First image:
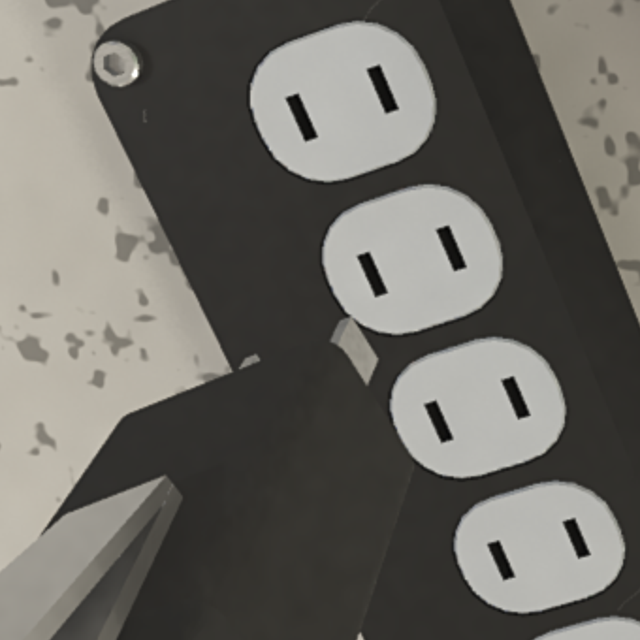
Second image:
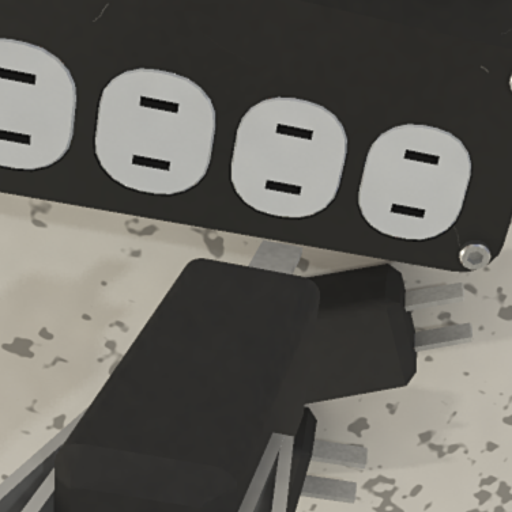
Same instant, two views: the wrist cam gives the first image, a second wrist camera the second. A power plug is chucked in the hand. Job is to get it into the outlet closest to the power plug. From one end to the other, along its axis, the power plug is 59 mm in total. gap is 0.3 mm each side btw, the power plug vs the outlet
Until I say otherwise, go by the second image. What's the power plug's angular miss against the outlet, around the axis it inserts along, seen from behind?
4 degrees counterclockwise
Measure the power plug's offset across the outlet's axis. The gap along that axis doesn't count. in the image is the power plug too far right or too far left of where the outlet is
too far right
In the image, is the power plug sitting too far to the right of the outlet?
Yes
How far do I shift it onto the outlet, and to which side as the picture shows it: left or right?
3.7 mm to the left
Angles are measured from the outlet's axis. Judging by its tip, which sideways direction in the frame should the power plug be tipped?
Left
